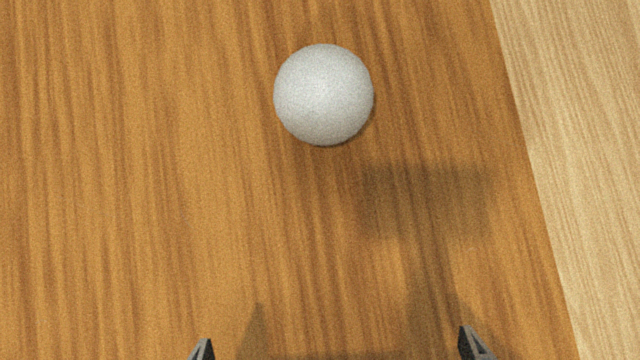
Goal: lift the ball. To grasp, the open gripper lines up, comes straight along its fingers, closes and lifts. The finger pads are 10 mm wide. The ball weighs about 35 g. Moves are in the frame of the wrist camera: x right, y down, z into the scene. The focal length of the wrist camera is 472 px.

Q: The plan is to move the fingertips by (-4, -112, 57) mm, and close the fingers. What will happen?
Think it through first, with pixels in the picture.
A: Open fingertips: (233, 54) and (412, 44)
Their height above the table: 42 mm
Way in: clear.
The fingers overlap it by 11 mm from their tips.
They meet a corner or a slope.
That's too steep for friction to hold.
Answer: It slips out of the fingers as they lift.
